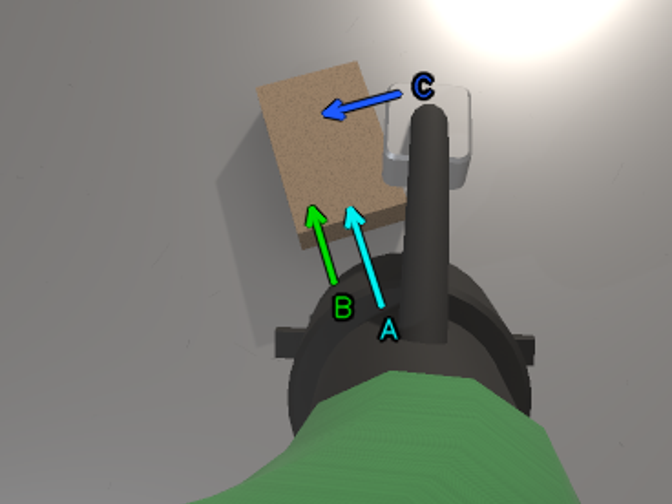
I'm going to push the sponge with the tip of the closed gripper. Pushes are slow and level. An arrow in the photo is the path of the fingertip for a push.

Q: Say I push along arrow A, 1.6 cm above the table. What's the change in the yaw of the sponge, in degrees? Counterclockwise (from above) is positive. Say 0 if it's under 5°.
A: 0
